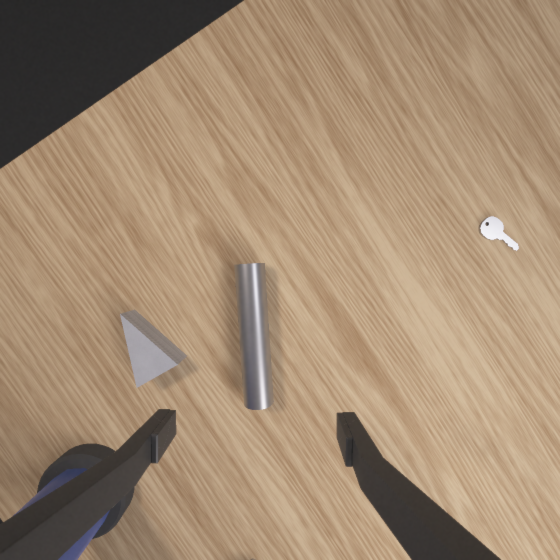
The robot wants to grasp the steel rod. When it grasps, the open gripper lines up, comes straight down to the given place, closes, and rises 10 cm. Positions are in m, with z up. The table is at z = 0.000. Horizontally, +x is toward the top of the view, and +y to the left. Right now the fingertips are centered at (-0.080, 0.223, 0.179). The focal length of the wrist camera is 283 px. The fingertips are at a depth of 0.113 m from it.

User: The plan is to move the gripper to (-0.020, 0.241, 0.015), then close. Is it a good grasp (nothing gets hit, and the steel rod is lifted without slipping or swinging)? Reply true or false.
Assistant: false
